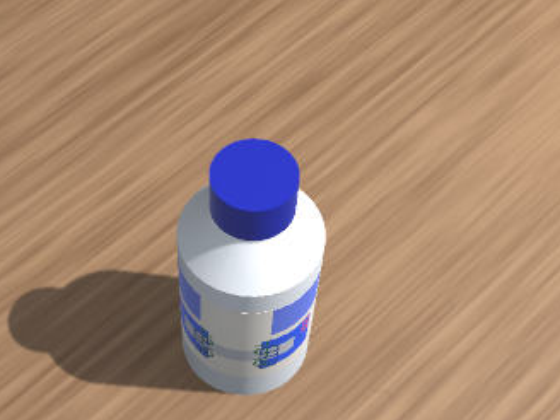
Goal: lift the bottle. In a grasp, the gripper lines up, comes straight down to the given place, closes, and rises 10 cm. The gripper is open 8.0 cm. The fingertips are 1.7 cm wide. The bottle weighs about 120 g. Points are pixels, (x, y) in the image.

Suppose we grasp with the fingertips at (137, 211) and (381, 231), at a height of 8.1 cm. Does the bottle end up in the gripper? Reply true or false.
true
